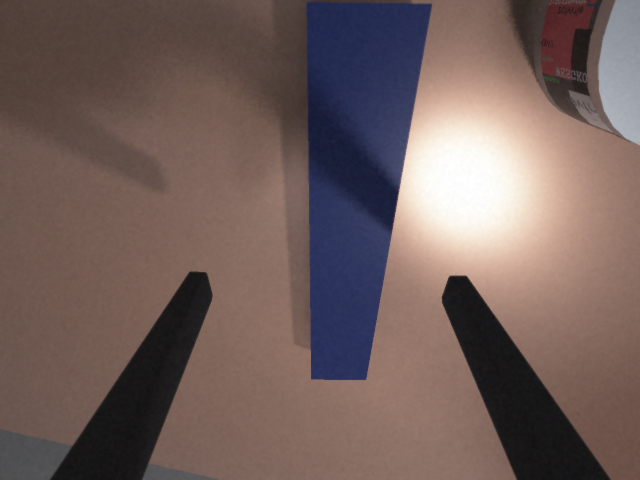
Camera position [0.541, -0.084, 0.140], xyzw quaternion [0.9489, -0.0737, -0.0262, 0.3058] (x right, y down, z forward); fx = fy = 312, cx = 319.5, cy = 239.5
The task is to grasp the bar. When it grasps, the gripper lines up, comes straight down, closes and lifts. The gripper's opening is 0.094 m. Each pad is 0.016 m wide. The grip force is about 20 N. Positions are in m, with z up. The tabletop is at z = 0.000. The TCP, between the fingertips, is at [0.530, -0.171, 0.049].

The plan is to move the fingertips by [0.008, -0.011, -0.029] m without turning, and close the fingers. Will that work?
Yes.

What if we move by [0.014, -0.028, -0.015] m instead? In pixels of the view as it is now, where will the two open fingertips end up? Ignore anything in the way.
[267, 300] and [461, 303]

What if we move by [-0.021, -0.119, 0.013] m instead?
[241, 448] and [400, 449]
